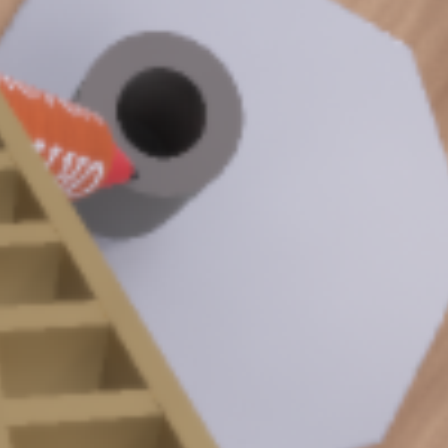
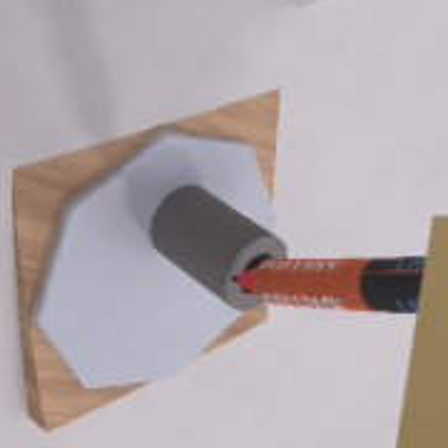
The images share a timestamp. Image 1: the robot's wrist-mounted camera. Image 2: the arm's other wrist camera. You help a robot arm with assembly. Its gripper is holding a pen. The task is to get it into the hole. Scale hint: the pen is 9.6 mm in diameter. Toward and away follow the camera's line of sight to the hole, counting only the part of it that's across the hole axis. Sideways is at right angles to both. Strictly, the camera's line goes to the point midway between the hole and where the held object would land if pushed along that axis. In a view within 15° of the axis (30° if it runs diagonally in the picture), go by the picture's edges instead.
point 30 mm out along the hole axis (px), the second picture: (361,339)
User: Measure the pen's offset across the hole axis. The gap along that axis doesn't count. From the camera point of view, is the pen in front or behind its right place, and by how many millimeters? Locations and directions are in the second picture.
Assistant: In front, 7 mm
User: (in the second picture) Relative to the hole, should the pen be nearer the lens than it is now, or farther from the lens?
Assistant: Farther
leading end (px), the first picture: (135,175)
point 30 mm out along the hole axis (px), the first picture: (227,31)
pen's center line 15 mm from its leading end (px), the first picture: (82,156)
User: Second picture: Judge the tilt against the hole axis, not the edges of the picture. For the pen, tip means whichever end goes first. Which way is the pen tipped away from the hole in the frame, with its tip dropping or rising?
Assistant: dropping
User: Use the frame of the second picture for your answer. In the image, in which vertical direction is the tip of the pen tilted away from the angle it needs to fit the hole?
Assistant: Down
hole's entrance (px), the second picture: (257,273)
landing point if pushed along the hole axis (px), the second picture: (231,278)
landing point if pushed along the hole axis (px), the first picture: (134,176)
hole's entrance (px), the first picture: (161,112)
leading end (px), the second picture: (233,279)
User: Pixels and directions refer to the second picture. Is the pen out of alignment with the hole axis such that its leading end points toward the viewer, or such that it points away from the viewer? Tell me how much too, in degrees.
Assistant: 31° away
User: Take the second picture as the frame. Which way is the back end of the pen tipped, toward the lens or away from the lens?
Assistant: Toward the lens
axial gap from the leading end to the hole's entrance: 0 mm
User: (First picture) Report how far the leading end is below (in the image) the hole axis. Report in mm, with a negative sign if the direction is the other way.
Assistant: 7
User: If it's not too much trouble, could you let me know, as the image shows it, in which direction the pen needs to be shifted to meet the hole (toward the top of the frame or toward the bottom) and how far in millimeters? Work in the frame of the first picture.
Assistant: Toward the top of the frame, 7 mm
